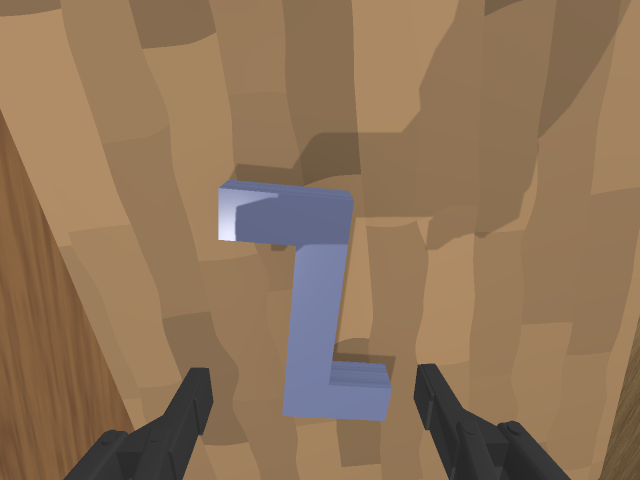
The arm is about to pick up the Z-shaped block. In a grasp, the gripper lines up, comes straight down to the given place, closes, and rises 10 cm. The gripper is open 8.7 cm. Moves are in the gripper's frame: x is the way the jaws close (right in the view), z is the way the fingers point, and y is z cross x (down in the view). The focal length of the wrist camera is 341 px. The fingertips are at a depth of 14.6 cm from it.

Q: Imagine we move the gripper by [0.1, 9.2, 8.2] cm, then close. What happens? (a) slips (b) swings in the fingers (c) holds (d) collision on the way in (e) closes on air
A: d
